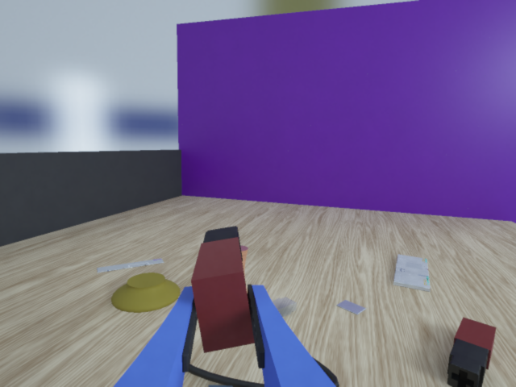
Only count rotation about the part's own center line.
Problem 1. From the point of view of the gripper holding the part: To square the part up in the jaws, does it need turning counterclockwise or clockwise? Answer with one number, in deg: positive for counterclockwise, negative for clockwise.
-9
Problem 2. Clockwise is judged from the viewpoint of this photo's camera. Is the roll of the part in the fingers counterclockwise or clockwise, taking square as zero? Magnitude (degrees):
Counterclockwise, 9°
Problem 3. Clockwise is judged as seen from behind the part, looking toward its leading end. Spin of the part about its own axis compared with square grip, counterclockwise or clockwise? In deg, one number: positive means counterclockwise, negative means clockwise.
9
